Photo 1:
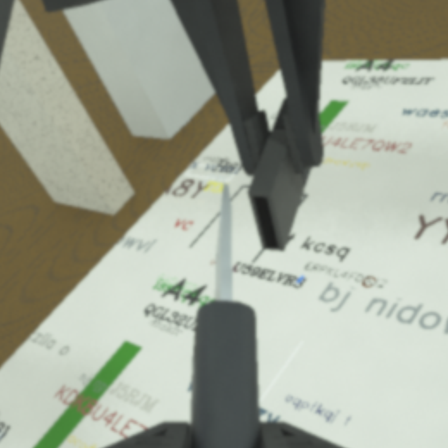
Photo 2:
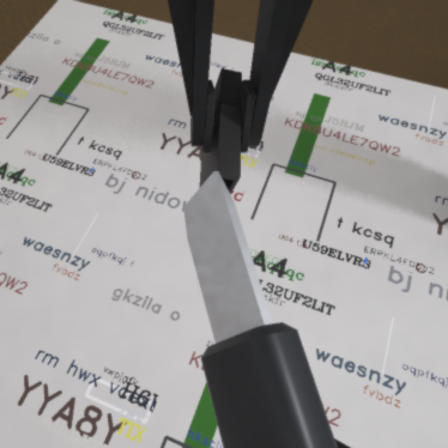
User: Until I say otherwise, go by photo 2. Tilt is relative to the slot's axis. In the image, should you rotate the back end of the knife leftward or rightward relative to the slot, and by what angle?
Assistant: Leftward, 17°
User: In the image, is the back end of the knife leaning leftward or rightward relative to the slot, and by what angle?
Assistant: Rightward, 17°
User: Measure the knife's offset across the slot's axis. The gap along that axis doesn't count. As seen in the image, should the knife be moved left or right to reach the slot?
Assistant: Right
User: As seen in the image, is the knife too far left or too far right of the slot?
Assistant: Too far left
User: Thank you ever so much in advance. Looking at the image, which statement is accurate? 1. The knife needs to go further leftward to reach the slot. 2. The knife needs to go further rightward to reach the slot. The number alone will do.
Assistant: 2
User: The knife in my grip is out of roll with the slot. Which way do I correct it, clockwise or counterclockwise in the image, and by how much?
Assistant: Counterclockwise, by 17°.
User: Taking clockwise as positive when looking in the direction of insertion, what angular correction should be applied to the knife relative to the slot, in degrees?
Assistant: -17°
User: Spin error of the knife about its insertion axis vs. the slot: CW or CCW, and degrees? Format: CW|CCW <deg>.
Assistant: CW 17
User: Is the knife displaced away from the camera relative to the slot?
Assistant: No
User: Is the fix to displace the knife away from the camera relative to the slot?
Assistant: Yes
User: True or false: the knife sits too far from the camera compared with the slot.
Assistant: False
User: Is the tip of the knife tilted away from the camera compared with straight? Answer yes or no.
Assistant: no
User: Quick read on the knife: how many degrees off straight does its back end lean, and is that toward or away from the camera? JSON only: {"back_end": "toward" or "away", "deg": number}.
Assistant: {"back_end": "away", "deg": 3}
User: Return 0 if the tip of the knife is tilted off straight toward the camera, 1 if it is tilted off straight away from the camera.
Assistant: 0
